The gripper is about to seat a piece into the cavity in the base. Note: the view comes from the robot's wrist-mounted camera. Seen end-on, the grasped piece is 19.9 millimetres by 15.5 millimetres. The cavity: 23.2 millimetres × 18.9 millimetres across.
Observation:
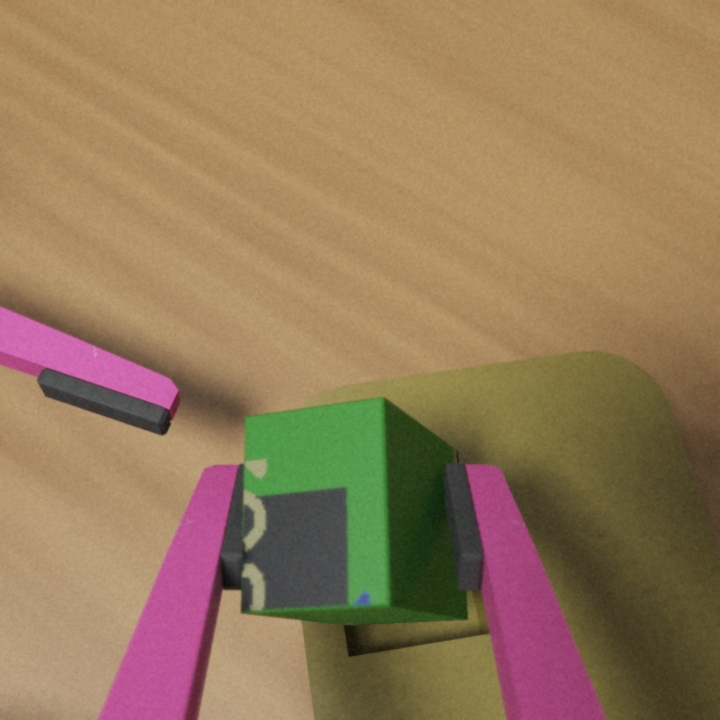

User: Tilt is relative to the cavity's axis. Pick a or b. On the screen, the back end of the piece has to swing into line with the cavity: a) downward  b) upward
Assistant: b
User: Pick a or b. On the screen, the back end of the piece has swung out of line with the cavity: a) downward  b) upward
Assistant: a
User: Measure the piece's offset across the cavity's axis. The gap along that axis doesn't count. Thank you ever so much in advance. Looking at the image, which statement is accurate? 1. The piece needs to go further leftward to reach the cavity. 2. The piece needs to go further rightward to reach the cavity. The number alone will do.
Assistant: 2
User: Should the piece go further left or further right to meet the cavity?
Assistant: right
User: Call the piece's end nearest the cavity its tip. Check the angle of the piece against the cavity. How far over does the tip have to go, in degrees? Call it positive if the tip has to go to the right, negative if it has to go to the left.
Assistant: -23.3°
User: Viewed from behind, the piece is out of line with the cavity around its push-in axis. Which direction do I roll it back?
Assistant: Counterclockwise
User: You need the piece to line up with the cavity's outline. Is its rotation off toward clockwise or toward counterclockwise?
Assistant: It's off toward clockwise.
